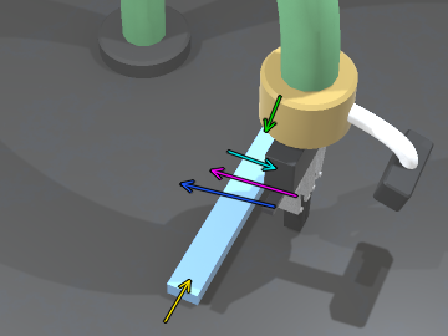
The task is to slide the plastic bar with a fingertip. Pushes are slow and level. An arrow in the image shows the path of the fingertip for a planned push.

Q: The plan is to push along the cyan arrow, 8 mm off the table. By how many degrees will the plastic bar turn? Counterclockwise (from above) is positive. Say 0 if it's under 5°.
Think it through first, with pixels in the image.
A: The push goes from (228, 151) to (274, 168).
In the image, it goes mostly right.
The center of mass is at (237, 200).
The push's line passes above the center of mass.
Pushing right, above the center of mass, turns it clockwise.
Answer: -18
